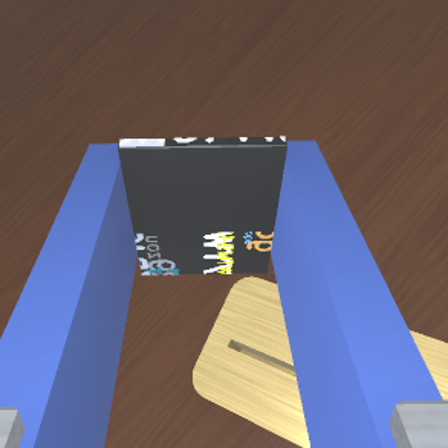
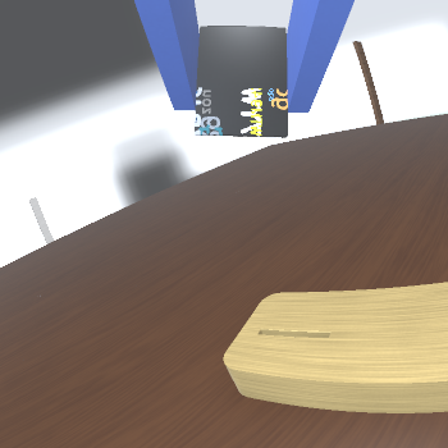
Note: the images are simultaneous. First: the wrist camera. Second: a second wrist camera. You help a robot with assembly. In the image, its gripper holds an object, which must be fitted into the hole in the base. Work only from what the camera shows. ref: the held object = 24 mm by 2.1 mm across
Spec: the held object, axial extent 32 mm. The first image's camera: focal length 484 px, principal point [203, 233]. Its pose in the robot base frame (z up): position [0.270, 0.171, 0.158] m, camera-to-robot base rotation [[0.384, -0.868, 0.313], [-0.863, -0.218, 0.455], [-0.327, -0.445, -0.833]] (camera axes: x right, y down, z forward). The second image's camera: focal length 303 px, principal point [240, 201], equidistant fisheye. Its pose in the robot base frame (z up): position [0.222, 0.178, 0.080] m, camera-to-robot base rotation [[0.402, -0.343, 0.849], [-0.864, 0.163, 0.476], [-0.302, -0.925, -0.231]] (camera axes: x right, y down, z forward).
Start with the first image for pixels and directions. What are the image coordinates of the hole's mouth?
[264, 357]
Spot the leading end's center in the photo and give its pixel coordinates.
[204, 270]
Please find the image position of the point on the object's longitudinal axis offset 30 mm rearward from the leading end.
[202, 152]
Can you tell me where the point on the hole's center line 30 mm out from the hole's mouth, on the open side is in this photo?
[237, 330]
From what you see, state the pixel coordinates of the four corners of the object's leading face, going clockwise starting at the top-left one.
[142, 266], [266, 265], [267, 273], [142, 275]
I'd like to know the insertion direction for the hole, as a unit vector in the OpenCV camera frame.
[0.33, 0.45, 0.83]
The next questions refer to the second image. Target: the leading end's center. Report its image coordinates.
[241, 136]
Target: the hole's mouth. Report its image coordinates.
[292, 333]
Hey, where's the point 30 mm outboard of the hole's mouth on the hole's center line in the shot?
[267, 253]
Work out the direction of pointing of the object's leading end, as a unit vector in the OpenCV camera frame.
[-0.02, 1.00, 0.06]
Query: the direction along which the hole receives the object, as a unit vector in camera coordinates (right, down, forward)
[0.30, 0.92, 0.23]
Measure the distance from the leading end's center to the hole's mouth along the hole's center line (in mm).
62.5 mm
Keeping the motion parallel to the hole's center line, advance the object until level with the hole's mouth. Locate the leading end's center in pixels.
[298, 327]
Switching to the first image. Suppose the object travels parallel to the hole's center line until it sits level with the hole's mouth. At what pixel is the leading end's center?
[272, 349]
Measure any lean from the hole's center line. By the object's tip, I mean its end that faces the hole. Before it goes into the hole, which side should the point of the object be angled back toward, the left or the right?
It should be angled back toward the right.
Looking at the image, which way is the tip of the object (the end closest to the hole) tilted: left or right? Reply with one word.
left
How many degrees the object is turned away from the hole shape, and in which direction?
30° counterclockwise
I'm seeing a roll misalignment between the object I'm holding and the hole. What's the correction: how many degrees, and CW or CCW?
30° CW
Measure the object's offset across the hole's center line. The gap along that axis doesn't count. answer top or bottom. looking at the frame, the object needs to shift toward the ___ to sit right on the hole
bottom
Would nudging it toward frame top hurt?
Yes
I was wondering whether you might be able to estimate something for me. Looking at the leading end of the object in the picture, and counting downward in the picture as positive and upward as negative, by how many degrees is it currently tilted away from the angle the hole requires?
+11°
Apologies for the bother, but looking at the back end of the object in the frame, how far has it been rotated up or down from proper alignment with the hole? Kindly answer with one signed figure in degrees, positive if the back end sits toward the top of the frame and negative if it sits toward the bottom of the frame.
+11°
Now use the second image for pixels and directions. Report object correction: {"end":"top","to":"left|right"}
{"end":"top","to":"left"}
